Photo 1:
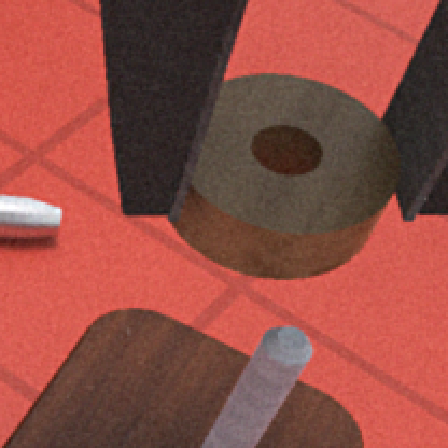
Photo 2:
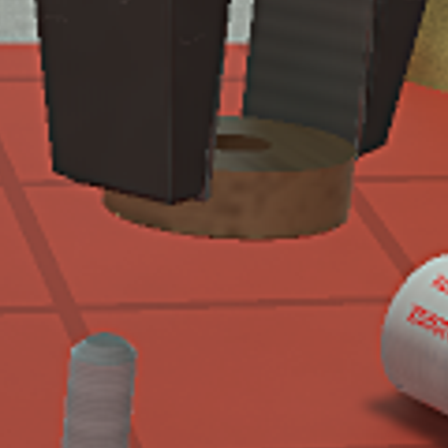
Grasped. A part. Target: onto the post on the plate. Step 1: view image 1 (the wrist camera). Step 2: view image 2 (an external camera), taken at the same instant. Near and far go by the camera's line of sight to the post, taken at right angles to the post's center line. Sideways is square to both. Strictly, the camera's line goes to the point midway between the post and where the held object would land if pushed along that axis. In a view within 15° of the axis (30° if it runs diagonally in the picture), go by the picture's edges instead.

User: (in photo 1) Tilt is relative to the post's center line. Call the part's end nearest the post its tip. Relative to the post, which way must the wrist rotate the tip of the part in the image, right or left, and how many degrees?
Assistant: Left, 3 degrees
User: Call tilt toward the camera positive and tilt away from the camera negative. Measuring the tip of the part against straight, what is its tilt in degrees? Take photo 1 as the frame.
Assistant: -5°
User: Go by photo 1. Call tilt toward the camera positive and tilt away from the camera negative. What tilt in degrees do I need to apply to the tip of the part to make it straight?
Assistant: +5°
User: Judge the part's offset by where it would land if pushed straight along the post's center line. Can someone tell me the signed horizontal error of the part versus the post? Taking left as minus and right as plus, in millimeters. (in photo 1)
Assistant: -10.9 mm
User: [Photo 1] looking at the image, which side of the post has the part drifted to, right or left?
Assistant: left
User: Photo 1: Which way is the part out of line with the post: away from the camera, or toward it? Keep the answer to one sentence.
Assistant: It is out of line away from the camera.
